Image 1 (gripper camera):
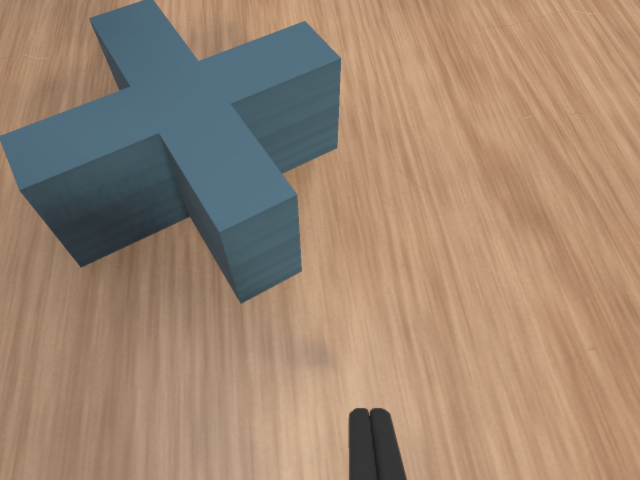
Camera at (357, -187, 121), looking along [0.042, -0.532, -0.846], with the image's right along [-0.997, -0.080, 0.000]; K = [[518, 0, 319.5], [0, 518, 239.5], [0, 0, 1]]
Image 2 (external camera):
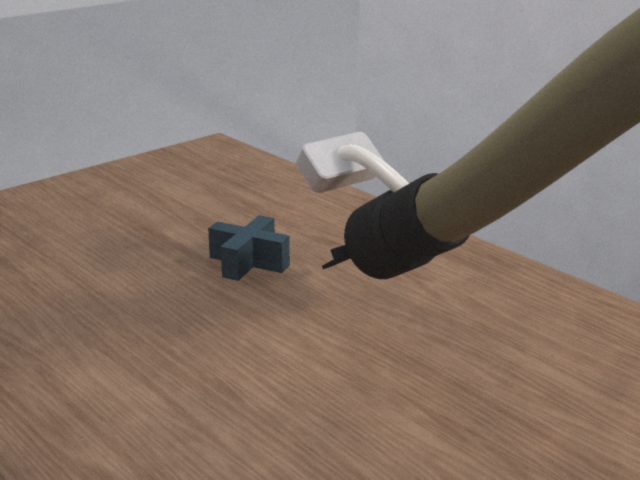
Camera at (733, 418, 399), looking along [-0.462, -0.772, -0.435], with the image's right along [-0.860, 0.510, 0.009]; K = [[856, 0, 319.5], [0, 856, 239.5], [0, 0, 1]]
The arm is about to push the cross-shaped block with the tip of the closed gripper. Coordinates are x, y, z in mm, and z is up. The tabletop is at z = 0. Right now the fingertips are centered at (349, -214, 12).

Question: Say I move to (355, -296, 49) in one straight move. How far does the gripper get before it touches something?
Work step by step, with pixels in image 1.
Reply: Path of the gripper's tip: (369, 414) to (363, 6)
Height above the table: 12 mm to 49 mm
Nothing is in the way.
Answer: All the way

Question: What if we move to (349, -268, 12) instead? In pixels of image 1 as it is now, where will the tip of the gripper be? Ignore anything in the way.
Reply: (375, 203)
